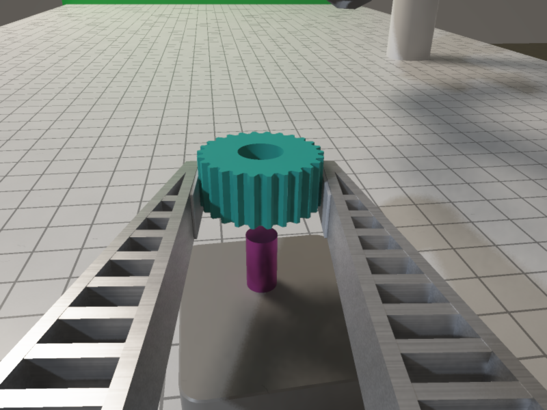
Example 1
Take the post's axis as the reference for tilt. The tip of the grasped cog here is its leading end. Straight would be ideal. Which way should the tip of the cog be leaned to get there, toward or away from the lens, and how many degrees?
Away from the lens, 1.8°
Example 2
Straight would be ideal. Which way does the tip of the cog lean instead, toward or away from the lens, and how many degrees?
Toward the lens, 1.8°
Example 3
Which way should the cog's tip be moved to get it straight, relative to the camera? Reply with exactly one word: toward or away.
away
